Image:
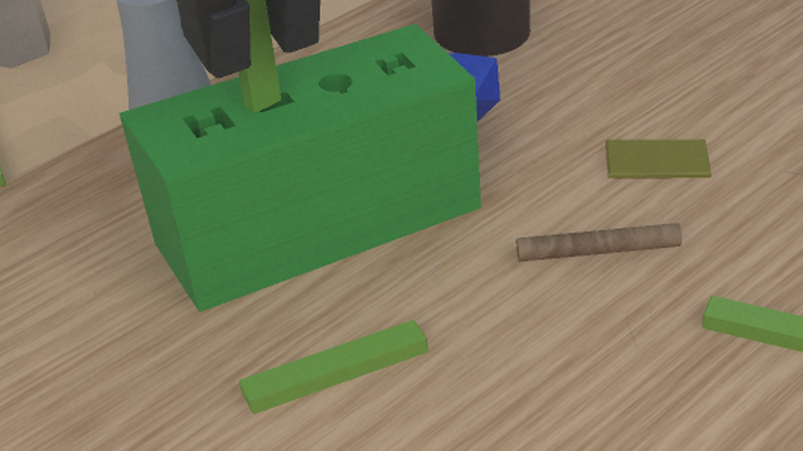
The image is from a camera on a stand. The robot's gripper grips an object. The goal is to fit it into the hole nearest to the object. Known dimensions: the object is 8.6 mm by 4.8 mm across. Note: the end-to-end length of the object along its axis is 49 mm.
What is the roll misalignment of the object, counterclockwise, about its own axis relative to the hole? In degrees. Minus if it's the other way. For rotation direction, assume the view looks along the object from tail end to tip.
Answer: 11
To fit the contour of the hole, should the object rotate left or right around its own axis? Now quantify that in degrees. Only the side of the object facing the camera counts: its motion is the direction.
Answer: 11 degrees left
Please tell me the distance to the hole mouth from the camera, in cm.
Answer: 36.4 cm
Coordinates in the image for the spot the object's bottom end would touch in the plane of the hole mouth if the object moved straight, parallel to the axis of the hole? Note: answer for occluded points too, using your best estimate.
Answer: [263, 105]
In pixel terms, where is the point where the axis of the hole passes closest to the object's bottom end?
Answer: [273, 100]
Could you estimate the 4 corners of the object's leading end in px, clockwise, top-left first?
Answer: [246, 106], [270, 94], [279, 101], [255, 113]
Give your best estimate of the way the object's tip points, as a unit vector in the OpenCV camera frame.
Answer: [-0.04, 0.65, 0.76]
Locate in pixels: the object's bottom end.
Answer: [263, 103]
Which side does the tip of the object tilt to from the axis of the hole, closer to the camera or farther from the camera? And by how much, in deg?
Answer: 5 degrees farther
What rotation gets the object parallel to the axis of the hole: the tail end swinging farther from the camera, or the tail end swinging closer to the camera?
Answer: Farther
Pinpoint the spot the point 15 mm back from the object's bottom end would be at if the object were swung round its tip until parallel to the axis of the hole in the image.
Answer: [253, 53]
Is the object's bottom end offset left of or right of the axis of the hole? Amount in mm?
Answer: 2.8 mm left
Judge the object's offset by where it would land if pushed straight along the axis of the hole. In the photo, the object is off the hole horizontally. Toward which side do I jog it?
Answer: The right side
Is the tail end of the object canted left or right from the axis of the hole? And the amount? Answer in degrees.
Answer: 1 degree right
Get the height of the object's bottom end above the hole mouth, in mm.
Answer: 0.4
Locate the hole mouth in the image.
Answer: [273, 101]
